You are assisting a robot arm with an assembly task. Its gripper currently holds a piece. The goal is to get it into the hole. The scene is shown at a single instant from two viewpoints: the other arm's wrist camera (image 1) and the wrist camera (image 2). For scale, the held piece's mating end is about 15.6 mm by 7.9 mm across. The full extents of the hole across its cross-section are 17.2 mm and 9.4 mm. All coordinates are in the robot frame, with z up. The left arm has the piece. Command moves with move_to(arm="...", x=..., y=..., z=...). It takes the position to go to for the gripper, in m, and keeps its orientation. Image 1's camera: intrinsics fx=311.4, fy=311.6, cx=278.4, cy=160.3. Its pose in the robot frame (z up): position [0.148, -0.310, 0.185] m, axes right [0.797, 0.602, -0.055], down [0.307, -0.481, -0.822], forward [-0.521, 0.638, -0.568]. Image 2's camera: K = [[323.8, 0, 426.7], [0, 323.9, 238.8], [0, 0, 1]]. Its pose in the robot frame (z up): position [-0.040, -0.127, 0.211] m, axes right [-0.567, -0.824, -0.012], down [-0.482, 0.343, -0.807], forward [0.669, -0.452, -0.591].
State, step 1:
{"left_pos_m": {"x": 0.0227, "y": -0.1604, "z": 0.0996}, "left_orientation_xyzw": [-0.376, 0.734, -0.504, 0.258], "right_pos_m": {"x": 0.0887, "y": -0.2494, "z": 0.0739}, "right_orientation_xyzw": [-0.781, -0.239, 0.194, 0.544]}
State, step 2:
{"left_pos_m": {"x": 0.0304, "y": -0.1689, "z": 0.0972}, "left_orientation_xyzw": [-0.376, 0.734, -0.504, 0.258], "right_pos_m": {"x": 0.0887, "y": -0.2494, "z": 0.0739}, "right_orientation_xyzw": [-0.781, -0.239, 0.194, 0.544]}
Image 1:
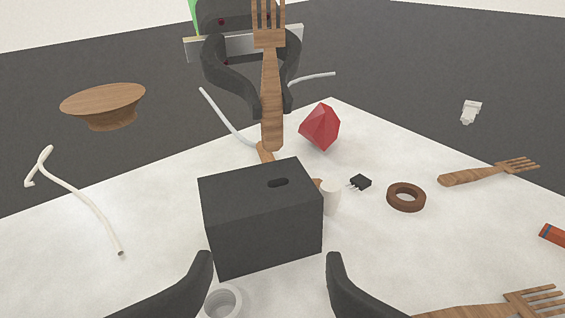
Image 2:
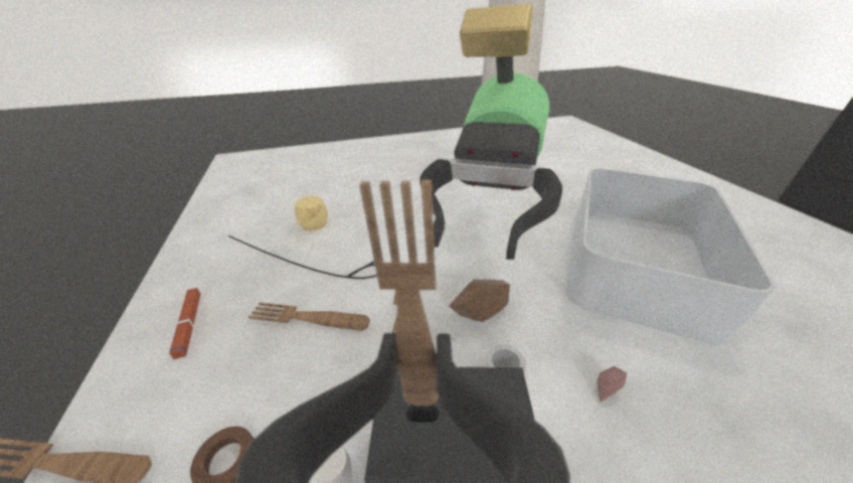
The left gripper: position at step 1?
{"x": 0.0227, "y": -0.1604, "z": 0.0996}

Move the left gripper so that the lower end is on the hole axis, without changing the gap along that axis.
move_to(arm="left", x=0.0357, y=-0.1723, z=0.0972)

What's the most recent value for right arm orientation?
[-0.781, -0.239, 0.194, 0.544]
